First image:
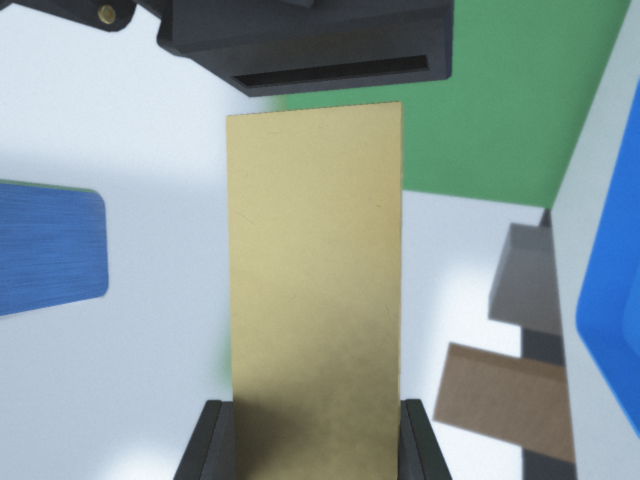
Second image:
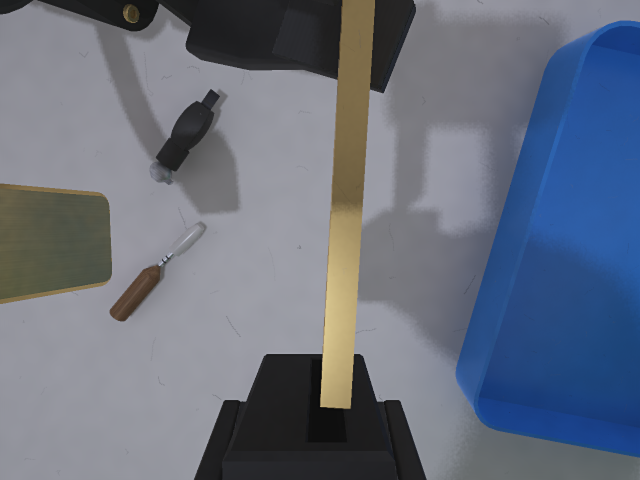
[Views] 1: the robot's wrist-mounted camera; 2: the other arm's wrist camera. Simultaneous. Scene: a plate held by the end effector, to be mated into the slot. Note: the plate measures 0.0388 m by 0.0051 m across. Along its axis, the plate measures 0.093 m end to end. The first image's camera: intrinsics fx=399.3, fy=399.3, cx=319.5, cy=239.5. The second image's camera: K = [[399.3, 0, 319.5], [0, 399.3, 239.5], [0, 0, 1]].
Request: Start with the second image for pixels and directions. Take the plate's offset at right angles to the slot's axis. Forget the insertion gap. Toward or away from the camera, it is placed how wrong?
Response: Too much toward the camera
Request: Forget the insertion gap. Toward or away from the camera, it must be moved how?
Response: Away from the camera
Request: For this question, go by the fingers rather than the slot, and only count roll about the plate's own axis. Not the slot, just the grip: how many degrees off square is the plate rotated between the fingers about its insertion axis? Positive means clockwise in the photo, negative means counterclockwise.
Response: -17.3°
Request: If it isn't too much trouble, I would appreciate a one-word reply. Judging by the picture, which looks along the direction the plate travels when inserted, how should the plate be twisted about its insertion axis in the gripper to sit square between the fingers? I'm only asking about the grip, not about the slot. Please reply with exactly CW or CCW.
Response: CW
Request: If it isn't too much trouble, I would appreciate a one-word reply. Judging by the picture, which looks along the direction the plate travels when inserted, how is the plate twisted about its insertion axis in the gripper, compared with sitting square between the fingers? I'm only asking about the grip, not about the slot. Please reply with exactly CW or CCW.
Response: CCW
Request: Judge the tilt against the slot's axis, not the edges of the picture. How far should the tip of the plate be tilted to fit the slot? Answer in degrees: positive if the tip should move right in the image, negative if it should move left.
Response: +3.1°
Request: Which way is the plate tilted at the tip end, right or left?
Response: Left
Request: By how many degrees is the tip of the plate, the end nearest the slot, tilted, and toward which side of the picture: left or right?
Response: 3.1° to the left
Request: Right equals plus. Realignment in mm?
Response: -1.7 mm
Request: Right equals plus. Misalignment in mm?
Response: 1.7 mm
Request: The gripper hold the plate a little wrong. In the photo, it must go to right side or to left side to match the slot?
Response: Left side
